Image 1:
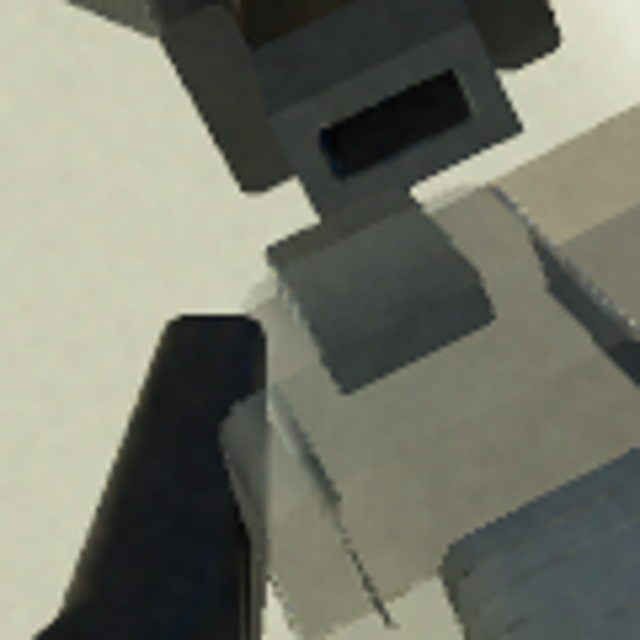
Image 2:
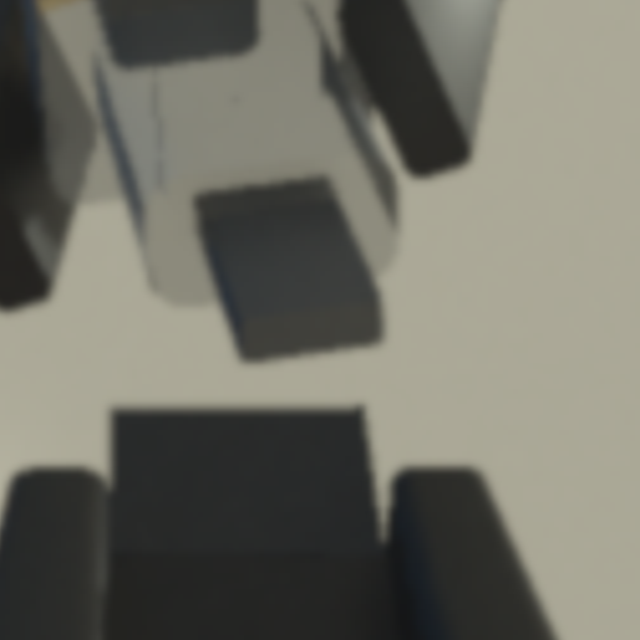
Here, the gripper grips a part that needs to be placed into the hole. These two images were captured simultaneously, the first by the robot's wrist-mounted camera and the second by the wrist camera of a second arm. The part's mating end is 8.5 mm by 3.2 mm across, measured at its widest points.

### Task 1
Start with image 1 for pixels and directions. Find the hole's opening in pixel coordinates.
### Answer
[397, 125]
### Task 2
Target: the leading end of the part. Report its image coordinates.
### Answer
[341, 239]
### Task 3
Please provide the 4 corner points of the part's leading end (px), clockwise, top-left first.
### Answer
[263, 248], [399, 182], [419, 230], [283, 295]
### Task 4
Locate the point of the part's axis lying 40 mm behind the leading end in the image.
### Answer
[575, 559]
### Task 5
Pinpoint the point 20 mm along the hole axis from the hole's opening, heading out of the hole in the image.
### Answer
[443, 261]
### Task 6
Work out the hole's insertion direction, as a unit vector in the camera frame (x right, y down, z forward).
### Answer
[-0.15, -0.23, 0.96]
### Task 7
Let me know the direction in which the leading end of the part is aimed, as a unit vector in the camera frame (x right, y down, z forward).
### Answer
[-0.28, -0.16, 0.94]
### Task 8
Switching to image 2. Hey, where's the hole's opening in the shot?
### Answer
[235, 469]
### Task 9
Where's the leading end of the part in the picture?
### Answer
[312, 332]
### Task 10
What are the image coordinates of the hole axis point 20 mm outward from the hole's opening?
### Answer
[222, 263]
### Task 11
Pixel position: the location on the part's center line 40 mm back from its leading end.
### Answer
[190, 20]
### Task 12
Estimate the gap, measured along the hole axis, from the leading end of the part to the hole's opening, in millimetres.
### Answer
12.3 mm
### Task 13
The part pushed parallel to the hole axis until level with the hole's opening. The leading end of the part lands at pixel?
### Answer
[328, 464]
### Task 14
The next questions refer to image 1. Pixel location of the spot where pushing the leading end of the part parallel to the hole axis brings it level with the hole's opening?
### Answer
[320, 157]
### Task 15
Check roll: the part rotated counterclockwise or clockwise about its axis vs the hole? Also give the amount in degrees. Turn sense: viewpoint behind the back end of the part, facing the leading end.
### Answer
clockwise, 4°
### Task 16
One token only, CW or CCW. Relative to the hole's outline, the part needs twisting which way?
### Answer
CCW
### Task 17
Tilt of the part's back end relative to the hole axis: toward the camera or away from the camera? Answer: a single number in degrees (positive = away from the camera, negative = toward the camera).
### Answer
-1
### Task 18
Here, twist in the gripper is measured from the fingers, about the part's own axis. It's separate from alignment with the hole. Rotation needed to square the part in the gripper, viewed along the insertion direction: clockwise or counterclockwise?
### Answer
Clockwise
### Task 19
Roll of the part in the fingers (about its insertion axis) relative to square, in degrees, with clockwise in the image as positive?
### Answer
-22°
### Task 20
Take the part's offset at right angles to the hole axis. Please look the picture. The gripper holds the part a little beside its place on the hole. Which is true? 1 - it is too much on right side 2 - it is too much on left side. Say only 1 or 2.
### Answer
2
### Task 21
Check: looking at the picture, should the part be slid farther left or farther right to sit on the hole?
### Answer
Farther right
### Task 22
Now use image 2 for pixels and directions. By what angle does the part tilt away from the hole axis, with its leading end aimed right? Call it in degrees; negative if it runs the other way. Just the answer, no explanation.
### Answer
9
